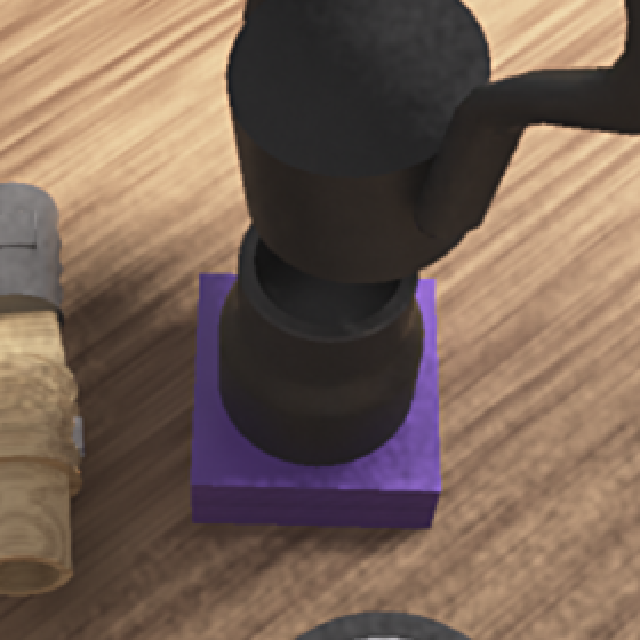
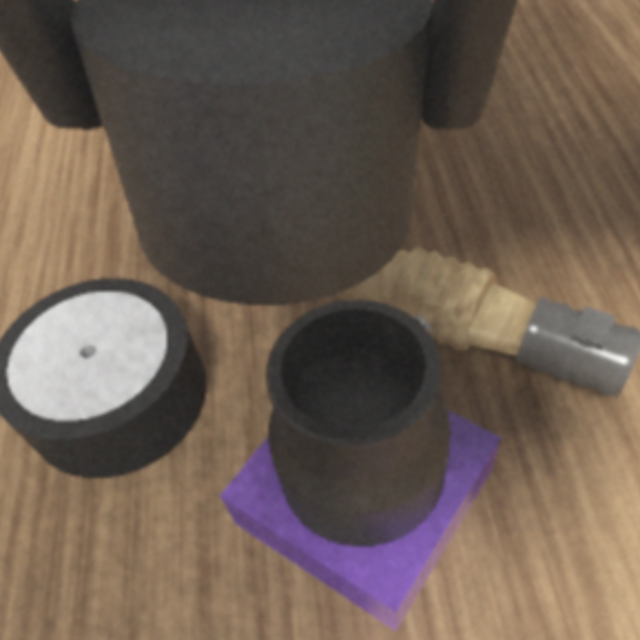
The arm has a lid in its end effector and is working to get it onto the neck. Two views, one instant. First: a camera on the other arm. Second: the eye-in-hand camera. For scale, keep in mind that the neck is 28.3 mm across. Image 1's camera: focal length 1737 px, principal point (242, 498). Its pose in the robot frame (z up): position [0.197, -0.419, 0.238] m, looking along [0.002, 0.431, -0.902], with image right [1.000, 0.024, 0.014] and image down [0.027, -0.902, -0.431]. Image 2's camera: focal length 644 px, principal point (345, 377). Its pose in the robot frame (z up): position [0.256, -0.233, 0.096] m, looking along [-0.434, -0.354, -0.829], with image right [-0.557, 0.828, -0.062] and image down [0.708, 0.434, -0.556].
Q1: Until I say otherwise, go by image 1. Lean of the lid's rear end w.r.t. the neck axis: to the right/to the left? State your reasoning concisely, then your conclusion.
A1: Leading end at (364, 182)
20 mm back along its center line: (358, 88)
If it were straight, that would be at (376, 87)
The difference has a component of 18.1 px to the left
At about 7.93 px/mm, that's 18.1 / 7.93 = 2.3 mm
Its rear end leans asin(2.3 / 20) = 7° that way, so its leading end points to the right
Final answer: left
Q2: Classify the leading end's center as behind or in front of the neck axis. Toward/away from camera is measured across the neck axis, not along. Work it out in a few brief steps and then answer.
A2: Image 1: leading end at (364, 182), neck at (328, 261)
Image 2: leading end at (275, 212), neck at (352, 364)
Let g be the gap along the axis, d the offset away from image 1's camera, and s the offset to the right in image 1
s ≈ 3.8 mm
In image 1 it looks 11.1 mm out along the axis: 0.55 g + 0.83 d - 0.01 s = 11.1
In image 2 it looks 19.3 mm out along the axis: 0.58 g - 0.56 d - 0.59 s = 19.3
Solving: g = 30.6 mm, d = -6.8 mm
Final answer: in front
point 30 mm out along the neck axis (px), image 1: (341, 141)
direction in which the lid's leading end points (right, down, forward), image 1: [0.10, 0.43, 0.90]
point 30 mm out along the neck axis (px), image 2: (339, 222)
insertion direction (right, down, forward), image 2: [0.06, 0.56, 0.83]
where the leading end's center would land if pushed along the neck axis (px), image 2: (304, 359)
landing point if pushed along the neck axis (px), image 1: (349, 302)
